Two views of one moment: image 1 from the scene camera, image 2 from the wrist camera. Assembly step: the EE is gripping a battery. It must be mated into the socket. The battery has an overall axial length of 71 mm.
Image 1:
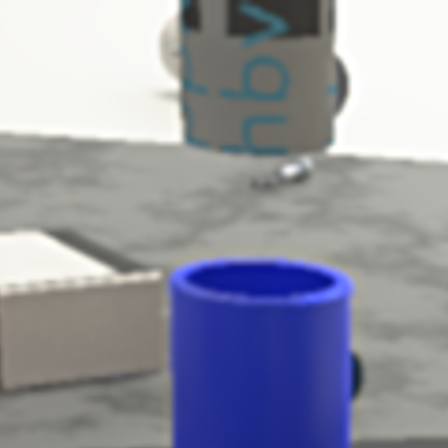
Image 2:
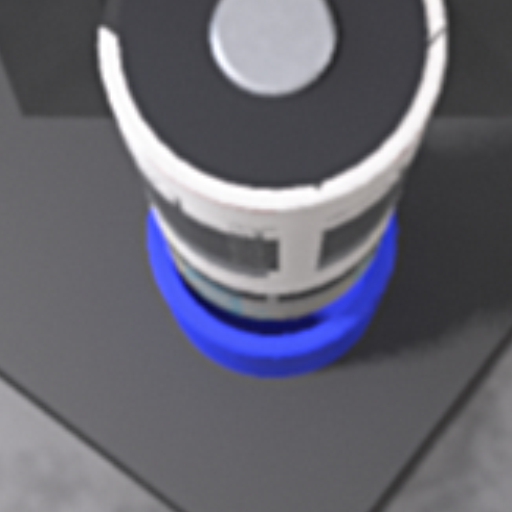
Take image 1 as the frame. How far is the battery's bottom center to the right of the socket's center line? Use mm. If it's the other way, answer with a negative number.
-0.2
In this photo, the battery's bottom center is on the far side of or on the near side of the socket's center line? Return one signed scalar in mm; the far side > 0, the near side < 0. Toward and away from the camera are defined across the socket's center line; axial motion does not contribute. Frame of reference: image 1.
0.0
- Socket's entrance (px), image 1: [260, 279]
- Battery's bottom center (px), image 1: [258, 142]
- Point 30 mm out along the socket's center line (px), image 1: [259, 54]
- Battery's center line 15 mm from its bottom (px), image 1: [257, 26]
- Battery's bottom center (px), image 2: [273, 207]
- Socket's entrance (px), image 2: [272, 233]
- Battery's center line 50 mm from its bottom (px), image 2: [273, 102]
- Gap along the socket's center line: 18.5 mm
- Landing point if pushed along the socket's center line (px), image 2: [273, 234]
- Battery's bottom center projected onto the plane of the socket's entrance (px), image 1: [259, 279]
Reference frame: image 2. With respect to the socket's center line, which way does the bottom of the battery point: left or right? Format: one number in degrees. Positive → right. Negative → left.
0
